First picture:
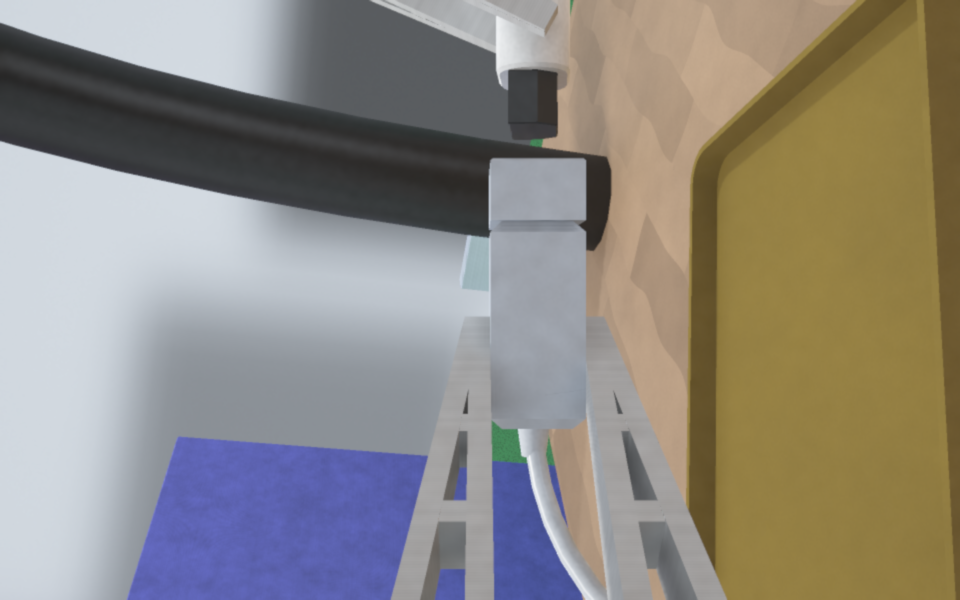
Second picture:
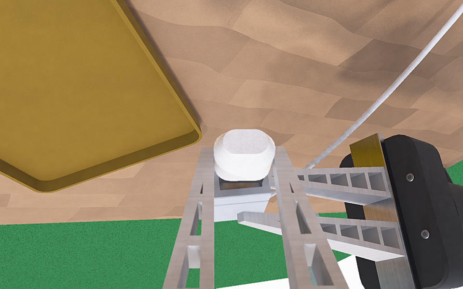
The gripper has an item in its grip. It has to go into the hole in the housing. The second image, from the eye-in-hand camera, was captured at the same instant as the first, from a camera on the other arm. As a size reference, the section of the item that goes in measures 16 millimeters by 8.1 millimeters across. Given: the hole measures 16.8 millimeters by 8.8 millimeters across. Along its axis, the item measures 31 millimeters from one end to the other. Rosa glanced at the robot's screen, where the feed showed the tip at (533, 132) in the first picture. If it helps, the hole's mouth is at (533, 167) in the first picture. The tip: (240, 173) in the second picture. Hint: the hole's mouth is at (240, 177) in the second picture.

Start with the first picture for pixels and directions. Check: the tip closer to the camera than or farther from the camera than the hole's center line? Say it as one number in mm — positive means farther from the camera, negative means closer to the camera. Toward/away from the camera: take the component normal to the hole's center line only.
0.0
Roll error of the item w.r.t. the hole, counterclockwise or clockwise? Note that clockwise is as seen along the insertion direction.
Clockwise
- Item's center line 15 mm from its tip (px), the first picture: (533, 43)
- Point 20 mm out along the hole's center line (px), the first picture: (533, 50)
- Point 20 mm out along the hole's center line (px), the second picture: (242, 160)
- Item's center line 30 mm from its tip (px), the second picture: (245, 142)
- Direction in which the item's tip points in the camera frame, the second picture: [-0.03, 0.38, 0.92]
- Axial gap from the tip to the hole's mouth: 6.1 mm
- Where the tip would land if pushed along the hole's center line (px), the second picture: (240, 177)
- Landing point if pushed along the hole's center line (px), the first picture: (533, 167)
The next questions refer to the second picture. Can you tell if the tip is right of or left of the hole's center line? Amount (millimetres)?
0.0 mm
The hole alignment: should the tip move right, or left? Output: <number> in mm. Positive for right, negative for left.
0.0
